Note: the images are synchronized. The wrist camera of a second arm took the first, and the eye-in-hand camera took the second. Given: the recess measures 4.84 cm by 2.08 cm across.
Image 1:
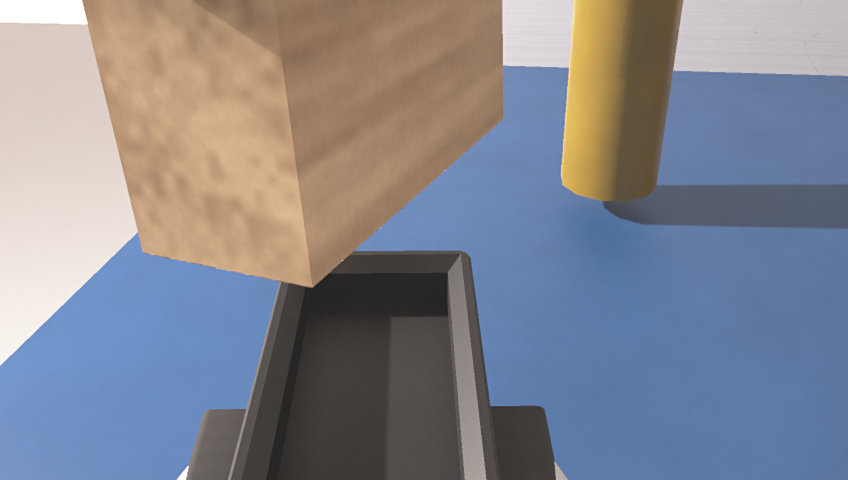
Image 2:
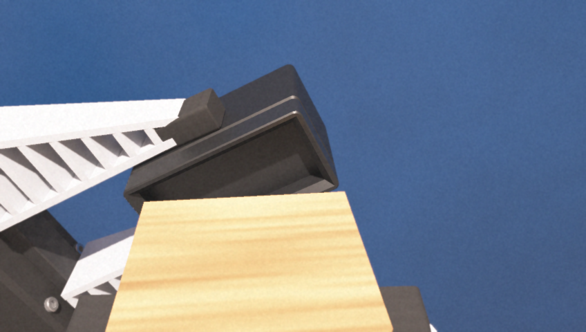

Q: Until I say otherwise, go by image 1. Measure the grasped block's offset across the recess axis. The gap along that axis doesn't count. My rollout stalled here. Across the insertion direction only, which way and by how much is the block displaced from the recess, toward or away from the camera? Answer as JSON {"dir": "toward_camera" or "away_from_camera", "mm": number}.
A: {"dir": "away_from_camera", "mm": 6.2}
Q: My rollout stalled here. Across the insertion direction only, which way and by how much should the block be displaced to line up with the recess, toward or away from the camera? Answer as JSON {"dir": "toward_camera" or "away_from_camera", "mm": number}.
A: {"dir": "toward_camera", "mm": 6.2}
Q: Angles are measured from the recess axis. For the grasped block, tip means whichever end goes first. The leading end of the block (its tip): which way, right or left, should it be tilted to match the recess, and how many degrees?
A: Left, 3°
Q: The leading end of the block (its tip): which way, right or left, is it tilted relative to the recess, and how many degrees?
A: Right, 3°
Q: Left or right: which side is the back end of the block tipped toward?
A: Left
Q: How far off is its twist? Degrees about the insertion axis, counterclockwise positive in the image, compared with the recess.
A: -26
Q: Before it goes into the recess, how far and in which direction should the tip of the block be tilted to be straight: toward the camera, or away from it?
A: 4° away from the camera
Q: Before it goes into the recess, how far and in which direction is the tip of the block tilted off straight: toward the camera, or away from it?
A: 4° toward the camera
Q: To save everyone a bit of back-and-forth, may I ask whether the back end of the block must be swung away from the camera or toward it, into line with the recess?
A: Toward
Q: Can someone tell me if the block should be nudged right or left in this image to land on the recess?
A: It should be nudged right.
